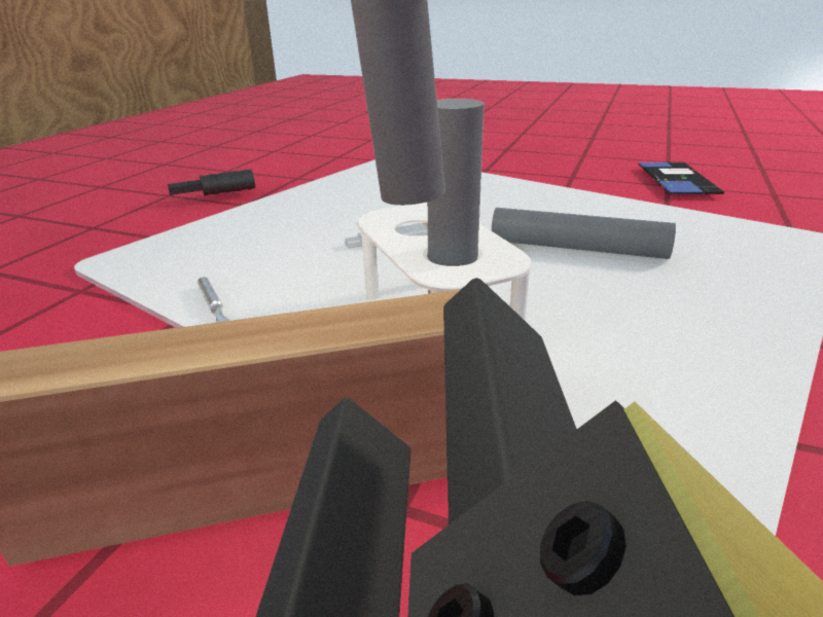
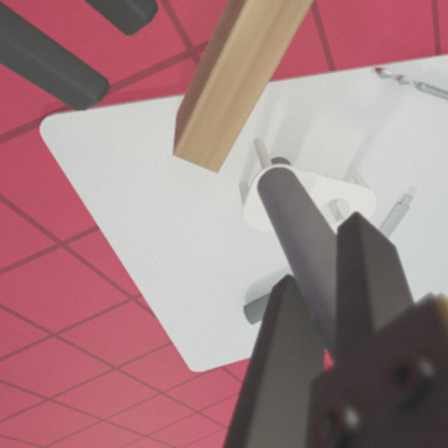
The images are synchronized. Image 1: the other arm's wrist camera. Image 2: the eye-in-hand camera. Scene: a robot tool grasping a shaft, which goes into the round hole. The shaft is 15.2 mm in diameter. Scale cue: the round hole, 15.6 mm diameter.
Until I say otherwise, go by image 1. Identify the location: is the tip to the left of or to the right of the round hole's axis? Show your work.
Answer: Tip at (413, 193), round hole at (417, 225)
Gap along the axis ≈ 27.7 mm
Pushed straight in, it lands at (415, 297)
Its miss has a component of 3.4 px to the left
Scale that way ≈ 3.35 px/mm
Offset = 3.4 / 3.35 = 1.0 mm
Final answer: Left

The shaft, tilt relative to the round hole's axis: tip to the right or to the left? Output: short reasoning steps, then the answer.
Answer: Tip at (413, 193)
30 mm back along its center line: (395, 55)
If it were straight, that would be at (410, 54)
The difference has a component of 14.3 px to the left
At about 4.8 px/mm, that's 14.3 / 4.8 = 3.0 mm
Its rear end leans asin(3.0 / 30) = 6° that way, so its tip points to the right
Final answer: Right

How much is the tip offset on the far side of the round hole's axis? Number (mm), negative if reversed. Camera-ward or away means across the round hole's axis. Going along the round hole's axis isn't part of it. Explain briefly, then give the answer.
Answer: Image 1: tip at (413, 193), round hole at (417, 225)
Image 2: tip at (277, 186), round hole at (336, 211)
Let g be the gap along the axis, d the offset away from image 1's camera, and s the offset to the right in image 1
s ≈ -1.0 mm
In image 1 it looks 7.4 mm out along the axis: 0.93 g + 0.36 d = 7.4
In image 2 it looks -18.1 mm out along the axis: 0.66 g + 0.71 d + 0.22 s = -18.1
Solving: g = 27.7 mm, d = -50.9 mm
Final answer: -50.9

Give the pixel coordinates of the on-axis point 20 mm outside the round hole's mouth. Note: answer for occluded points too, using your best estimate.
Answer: (416, 167)

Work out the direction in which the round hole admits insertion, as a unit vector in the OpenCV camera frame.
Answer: [0.02, 0.87, 0.49]

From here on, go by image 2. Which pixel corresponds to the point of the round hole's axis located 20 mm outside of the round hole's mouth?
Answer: (349, 236)

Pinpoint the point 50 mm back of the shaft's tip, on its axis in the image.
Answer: (329, 279)

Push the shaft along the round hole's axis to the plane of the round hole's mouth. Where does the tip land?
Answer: (265, 151)

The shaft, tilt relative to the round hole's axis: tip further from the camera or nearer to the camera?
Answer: Further

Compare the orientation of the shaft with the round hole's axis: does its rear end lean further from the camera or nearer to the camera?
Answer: Nearer
